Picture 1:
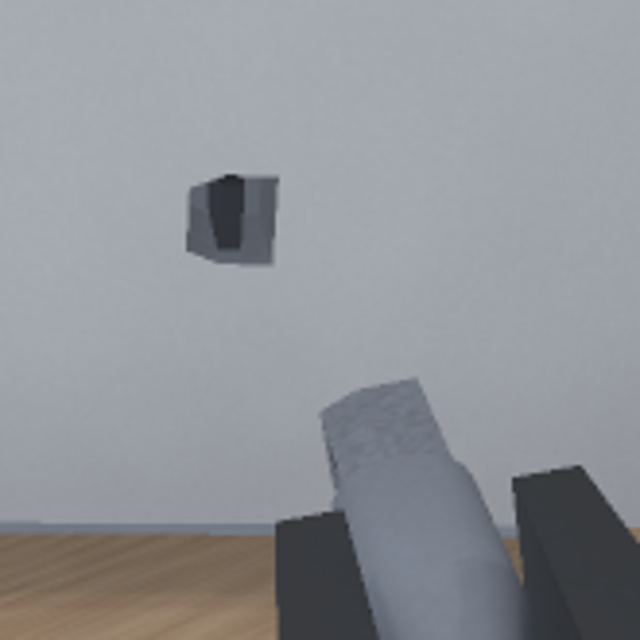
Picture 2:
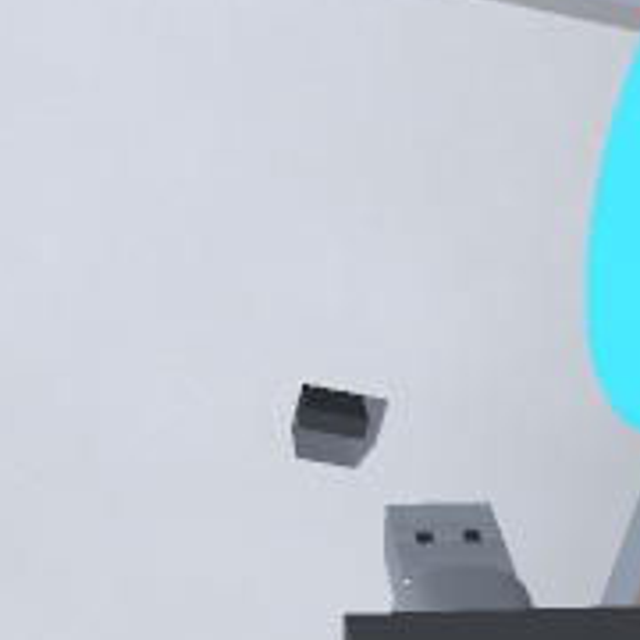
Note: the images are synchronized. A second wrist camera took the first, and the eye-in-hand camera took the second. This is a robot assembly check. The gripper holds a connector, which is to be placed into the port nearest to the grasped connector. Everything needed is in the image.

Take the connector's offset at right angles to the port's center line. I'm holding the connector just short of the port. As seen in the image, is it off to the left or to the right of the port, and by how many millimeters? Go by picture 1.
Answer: To the right, 6.4 mm
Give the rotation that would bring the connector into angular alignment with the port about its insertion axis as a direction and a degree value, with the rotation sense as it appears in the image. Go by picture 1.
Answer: clockwise 13 deg
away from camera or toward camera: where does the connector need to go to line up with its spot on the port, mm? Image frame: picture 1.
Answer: toward camera, 4.2 mm
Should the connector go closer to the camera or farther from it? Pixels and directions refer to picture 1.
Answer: Closer
